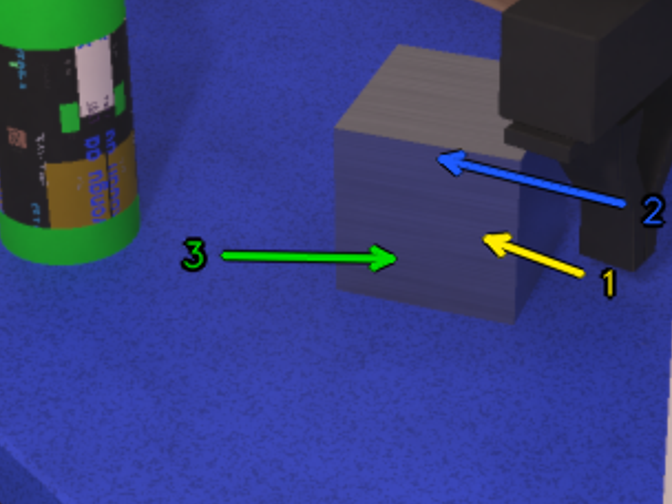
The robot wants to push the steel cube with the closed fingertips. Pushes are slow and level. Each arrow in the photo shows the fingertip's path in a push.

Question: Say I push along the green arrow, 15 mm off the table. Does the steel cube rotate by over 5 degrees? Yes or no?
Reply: Yes
